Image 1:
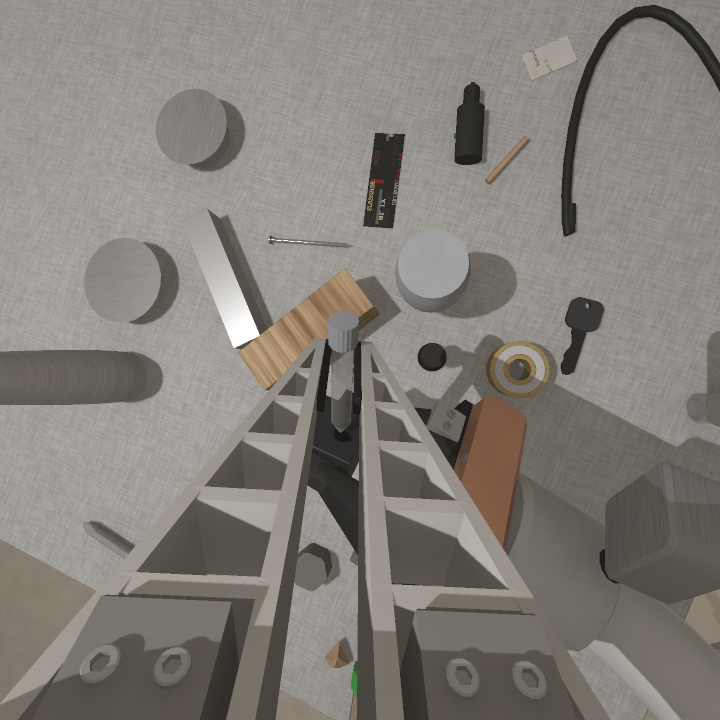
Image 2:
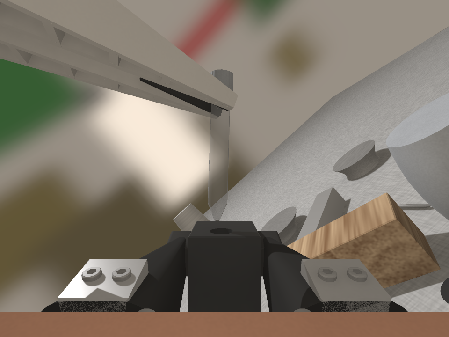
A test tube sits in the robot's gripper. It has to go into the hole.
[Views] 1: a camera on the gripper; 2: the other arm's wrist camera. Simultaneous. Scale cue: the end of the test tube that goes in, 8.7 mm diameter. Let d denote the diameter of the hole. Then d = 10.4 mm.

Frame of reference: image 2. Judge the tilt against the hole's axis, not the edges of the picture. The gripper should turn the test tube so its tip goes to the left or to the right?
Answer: So the tip goes to the right.
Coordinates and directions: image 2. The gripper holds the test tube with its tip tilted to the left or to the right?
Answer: The tip is tilted to the left.
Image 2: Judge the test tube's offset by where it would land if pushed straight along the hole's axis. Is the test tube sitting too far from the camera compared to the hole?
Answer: Yes
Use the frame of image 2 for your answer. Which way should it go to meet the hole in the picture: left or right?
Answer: Right
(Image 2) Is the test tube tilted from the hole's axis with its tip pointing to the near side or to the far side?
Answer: near side
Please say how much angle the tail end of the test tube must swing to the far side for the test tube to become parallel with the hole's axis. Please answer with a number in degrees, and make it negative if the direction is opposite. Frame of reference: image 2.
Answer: -6
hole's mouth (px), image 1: x=343, y=433
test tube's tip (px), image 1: x=340, y=430
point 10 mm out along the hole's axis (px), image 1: x=346, y=421
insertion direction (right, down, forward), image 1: [-0.13, 0.65, 0.75]
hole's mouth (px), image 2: x=221, y=231
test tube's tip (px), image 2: x=216, y=220
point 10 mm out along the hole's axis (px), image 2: x=221, y=208
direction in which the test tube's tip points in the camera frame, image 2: [-0.03, 1.00, -0.08]
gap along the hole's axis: 4.4 mm
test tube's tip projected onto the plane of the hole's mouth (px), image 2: x=216, y=230
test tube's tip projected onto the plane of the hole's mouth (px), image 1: x=340, y=435
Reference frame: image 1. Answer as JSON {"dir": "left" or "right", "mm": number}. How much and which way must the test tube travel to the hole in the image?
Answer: {"dir": "right", "mm": 1.6}
